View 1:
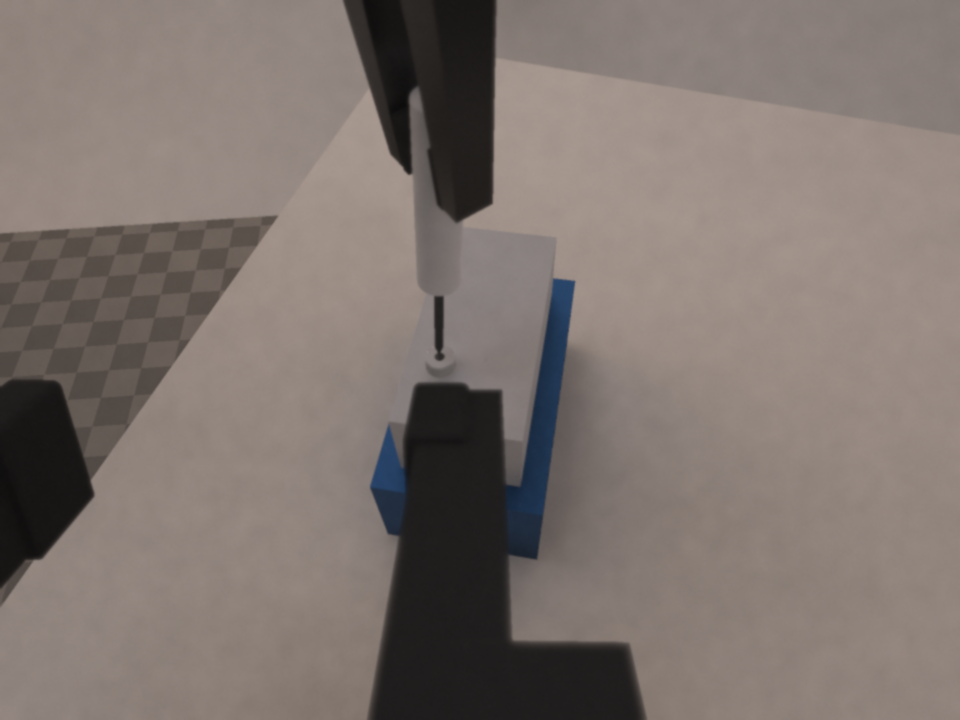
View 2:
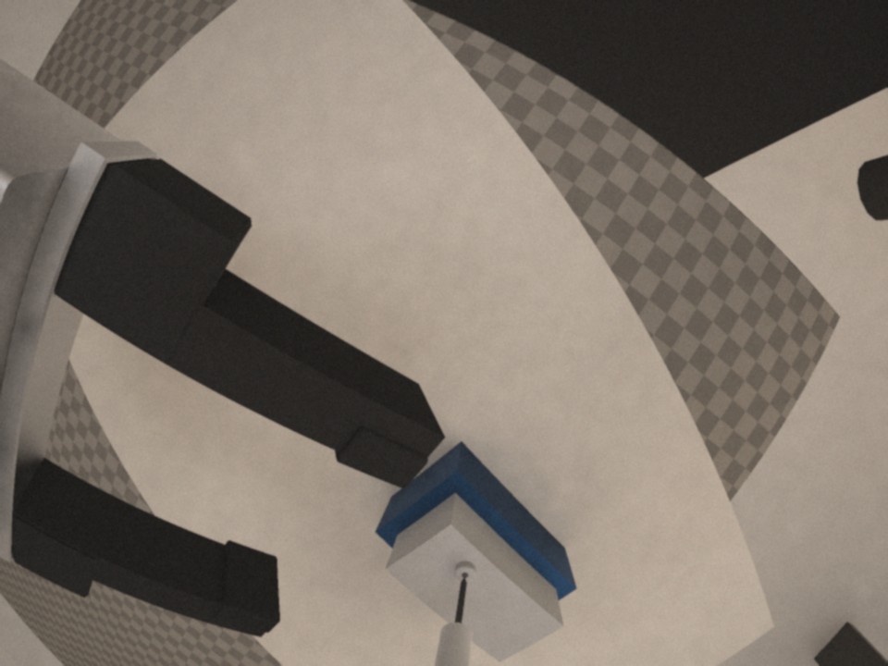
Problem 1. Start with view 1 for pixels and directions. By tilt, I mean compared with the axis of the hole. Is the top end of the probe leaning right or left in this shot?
Right.
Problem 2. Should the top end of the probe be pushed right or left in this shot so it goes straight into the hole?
Left.
